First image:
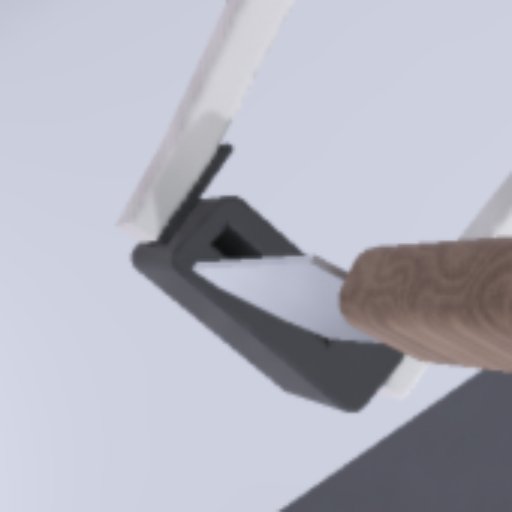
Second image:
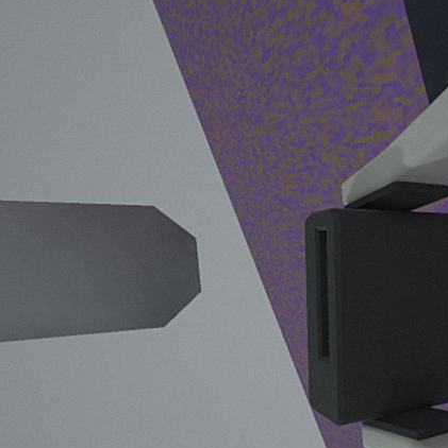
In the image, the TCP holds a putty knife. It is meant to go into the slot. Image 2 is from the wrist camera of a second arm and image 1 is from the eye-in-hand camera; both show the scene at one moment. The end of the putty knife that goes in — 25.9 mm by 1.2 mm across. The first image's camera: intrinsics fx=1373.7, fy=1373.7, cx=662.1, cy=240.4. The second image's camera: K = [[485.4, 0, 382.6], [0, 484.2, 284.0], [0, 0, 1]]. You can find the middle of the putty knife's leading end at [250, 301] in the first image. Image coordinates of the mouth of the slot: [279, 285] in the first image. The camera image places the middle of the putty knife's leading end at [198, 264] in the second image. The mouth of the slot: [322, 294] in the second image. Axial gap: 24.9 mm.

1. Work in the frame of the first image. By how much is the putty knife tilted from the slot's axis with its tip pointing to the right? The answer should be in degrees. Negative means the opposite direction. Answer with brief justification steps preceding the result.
Tip at [250, 301]
50 mm back along its center line: [349, 303]
If it were straight, that would be at [338, 313]
The difference has a component of 11.2 px to the right
At about 6.88 px/mm, that's 11.2 / 6.88 = 1.6 mm
Its back end leans asin(1.6 / 50) = 2° that way, so its tip points to the left
Answer: -2
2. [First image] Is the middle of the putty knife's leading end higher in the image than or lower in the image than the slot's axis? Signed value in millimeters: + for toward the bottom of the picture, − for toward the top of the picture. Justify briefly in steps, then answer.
Tip at [250, 301], slot at [279, 285]
Gap along the axis ≈ 24.9 mm
Pushed straight in, it lands at [218, 297]
Its miss has a component of 10.7 px toward the bottom of the picture
Scale that way ≈ 5.23 px/mm
Offset = 10.7 / 5.23 = 2.0 mm
Answer: 2.0
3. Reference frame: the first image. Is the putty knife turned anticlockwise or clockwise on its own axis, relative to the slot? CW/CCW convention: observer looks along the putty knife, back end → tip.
anticlockwise
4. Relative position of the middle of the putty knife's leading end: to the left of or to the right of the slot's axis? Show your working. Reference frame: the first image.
Tip at [250, 301], slot at [279, 285]
Gap along the axis ≈ 24.9 mm
Pushed straight in, it lands at [218, 297]
Its miss has a component of 61.2 px to the left
Scale that way ≈ 5.31 px/mm
Offset = 61.2 / 5.31 = 11.5 mm
Answer: left
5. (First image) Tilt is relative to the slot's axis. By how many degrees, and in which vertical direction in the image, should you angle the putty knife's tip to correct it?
2° up
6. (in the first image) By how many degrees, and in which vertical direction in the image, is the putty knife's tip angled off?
2° down
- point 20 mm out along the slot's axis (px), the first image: [308, 287]
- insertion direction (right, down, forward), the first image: [-0.51, 0.00, 0.86]
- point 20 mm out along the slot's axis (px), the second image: [232, 299]
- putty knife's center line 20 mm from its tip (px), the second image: [91, 267]
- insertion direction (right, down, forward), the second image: [0.86, -0.04, 0.51]
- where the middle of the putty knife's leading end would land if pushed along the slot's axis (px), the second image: [306, 262]
